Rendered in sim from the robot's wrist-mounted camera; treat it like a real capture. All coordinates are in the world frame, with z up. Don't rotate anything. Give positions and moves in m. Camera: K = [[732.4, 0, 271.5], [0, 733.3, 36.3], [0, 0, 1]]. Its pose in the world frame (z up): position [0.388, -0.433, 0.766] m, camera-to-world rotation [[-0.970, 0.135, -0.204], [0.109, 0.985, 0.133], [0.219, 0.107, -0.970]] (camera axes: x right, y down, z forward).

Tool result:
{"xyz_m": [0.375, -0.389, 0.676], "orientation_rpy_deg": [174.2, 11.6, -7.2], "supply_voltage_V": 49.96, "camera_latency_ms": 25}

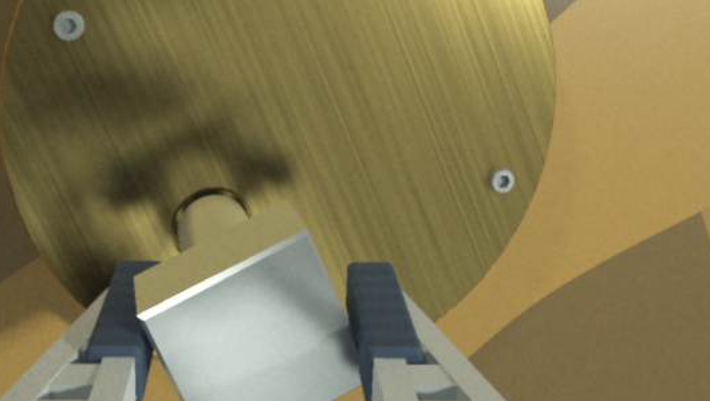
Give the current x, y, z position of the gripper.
[0.375, -0.389, 0.676]
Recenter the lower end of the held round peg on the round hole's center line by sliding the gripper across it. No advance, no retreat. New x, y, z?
[0.375, -0.389, 0.676]
